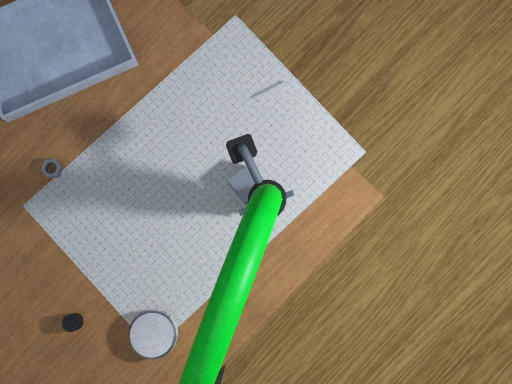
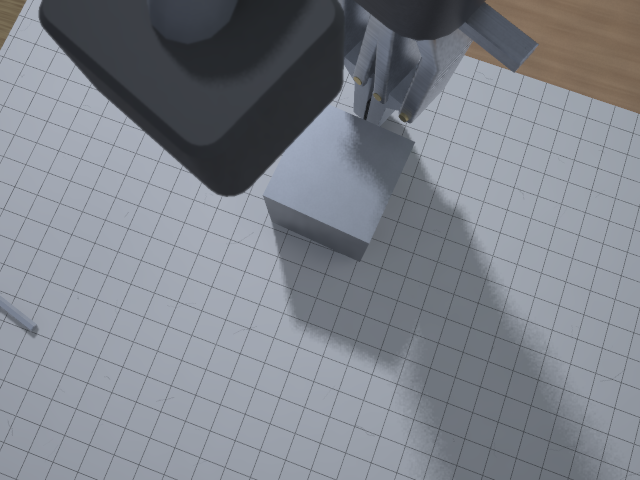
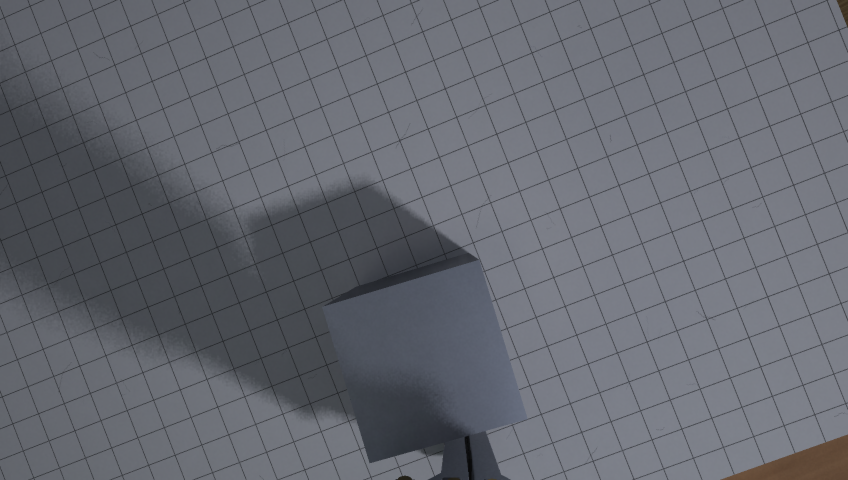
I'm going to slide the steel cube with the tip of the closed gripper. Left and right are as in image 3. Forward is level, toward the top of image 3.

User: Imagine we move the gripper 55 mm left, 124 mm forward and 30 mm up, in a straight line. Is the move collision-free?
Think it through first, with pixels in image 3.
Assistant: Path of the gripper's tip: [465, 456] to [302, 128]
Height above the table: 11 mm to 41 mm
After 7 mm, a finger hits the steel cube at [394, 456].
Answer: No.

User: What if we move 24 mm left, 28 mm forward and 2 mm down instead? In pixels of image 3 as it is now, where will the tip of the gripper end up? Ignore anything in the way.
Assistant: [407, 382]

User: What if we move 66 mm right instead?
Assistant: [634, 460]
